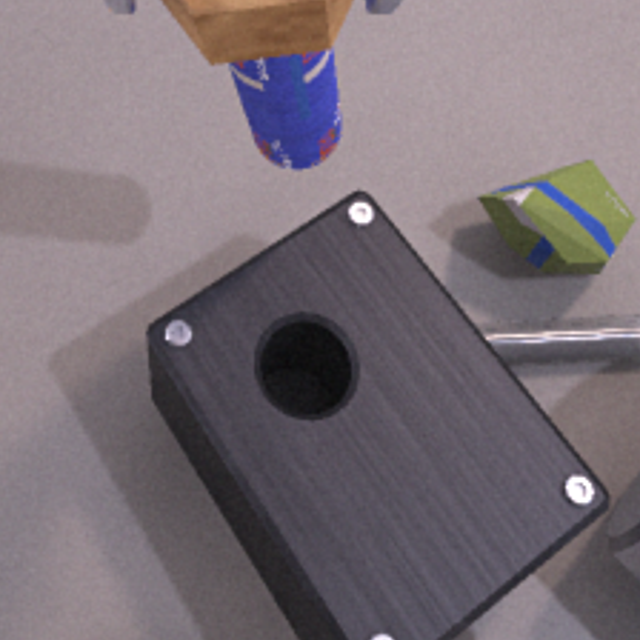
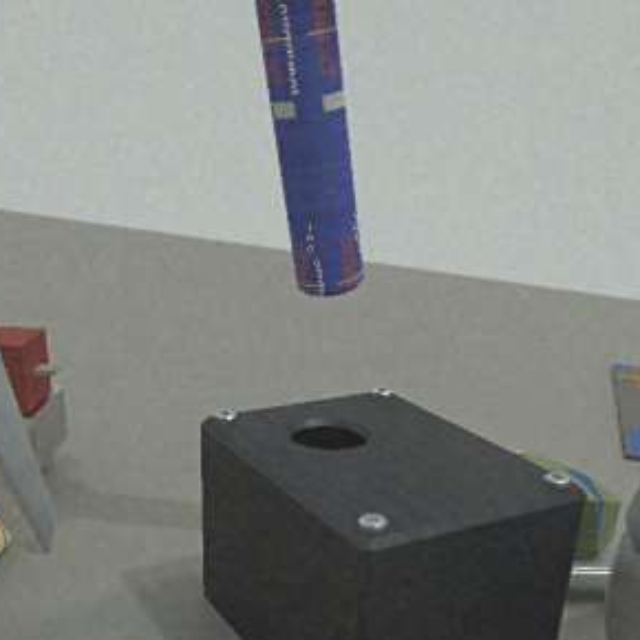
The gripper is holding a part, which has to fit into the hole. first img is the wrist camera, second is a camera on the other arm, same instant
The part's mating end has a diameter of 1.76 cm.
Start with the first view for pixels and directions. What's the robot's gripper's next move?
Tilt the part's upper end 7° right and 10° away from the camera, pivoting on its bottom. Move the part 13.0 mm right and 36.1 mm toward the camera. Then guide it straight in.
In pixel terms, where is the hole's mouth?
[306, 364]
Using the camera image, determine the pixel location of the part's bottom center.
[297, 129]
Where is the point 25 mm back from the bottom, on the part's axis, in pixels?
[286, 82]
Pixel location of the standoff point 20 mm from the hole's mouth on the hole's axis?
[317, 334]
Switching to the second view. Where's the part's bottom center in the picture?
[331, 287]
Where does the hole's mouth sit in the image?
[328, 433]
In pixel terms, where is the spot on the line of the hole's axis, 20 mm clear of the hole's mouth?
[332, 350]
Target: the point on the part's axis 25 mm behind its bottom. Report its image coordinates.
[318, 189]
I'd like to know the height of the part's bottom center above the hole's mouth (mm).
26.5
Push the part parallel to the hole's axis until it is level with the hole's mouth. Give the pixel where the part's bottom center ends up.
[326, 385]
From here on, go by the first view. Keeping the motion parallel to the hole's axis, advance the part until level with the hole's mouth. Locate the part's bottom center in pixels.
[286, 184]
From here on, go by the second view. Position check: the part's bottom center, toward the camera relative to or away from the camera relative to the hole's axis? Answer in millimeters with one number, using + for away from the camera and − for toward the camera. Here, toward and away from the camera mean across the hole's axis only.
38.4
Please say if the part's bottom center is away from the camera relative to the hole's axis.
Yes
